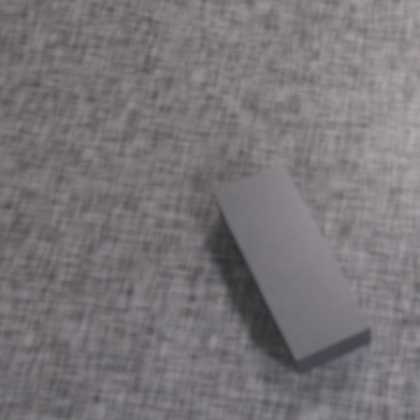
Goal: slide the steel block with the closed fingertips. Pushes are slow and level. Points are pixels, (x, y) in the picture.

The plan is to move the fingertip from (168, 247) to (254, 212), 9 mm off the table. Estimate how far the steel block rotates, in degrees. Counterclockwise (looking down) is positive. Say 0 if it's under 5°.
-25
